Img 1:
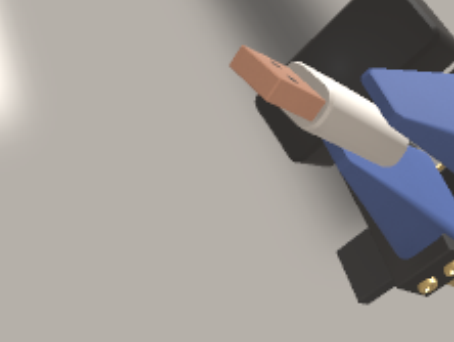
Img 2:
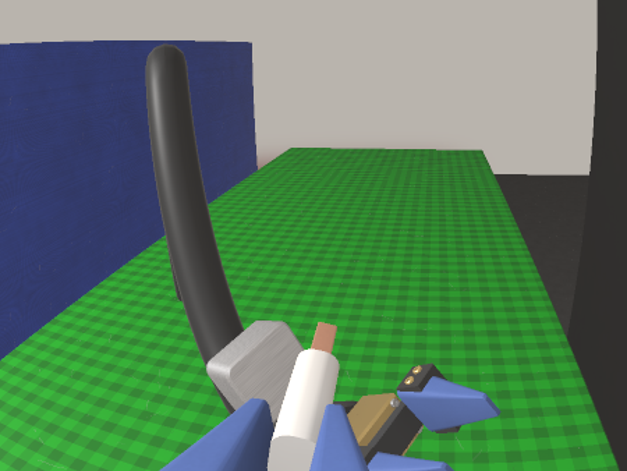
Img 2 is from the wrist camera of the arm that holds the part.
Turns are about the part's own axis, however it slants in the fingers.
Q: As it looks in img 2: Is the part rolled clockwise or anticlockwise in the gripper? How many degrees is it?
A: clockwise, 14°

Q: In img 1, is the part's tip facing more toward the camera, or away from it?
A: toward

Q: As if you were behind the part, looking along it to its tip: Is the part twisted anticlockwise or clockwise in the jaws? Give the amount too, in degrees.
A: clockwise, 14°
